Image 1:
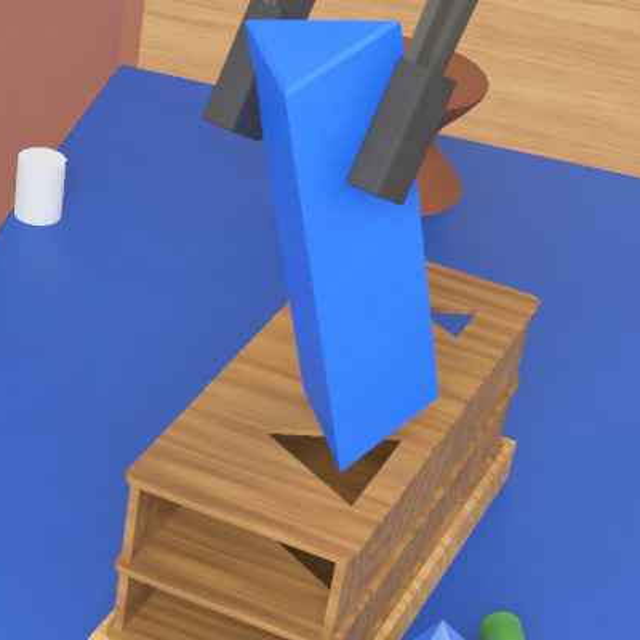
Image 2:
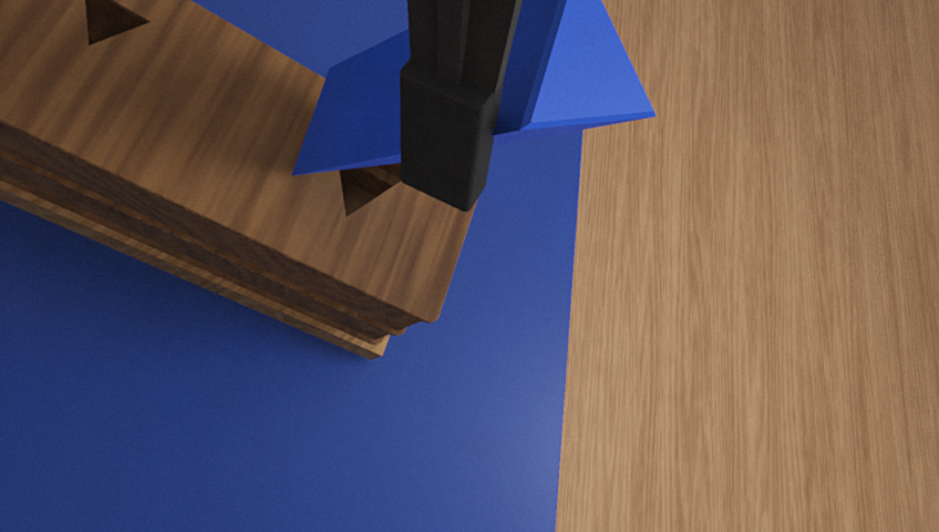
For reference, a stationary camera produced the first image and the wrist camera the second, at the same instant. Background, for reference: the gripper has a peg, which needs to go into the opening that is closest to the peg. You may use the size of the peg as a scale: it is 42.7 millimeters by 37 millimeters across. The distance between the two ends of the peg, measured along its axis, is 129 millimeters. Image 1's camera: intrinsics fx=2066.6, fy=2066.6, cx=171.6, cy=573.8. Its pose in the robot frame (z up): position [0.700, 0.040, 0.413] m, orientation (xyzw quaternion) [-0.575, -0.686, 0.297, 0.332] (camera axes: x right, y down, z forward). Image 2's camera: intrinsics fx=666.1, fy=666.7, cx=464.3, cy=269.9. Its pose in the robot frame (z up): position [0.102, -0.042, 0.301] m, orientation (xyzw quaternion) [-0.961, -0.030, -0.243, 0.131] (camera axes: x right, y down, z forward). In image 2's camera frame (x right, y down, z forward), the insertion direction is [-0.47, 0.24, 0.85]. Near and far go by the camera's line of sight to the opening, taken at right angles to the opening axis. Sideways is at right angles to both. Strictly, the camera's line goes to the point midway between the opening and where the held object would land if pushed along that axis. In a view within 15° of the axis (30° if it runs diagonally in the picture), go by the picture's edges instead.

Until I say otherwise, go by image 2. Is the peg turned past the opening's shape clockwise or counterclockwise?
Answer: clockwise

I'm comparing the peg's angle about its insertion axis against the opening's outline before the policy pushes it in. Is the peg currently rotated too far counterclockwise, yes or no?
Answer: No.

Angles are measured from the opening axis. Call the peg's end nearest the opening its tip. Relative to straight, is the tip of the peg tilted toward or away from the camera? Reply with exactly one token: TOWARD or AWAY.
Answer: AWAY

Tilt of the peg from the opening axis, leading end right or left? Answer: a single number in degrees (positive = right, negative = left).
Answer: -15
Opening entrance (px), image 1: (339, 455)
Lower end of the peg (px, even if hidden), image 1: (360, 421)
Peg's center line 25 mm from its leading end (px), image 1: (352, 356)
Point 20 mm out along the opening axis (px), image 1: (350, 399)
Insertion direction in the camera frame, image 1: [-0.11, 0.79, 0.60]
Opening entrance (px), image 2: (369, 160)
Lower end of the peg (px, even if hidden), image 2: (338, 136)
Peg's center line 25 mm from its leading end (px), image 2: (369, 127)
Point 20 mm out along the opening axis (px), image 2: (389, 140)
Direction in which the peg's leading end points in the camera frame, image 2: [-0.58, -0.04, 0.82]
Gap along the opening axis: 4 mm
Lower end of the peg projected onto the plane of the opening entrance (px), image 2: (335, 141)
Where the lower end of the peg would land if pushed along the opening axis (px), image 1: (358, 433)

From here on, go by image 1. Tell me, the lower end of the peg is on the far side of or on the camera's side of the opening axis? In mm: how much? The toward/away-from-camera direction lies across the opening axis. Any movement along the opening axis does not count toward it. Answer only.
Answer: 14 mm to the far side

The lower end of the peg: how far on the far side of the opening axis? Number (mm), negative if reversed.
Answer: +14

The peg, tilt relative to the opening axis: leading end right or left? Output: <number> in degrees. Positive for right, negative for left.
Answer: +15

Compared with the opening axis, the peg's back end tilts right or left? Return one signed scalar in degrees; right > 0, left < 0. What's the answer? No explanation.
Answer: -15
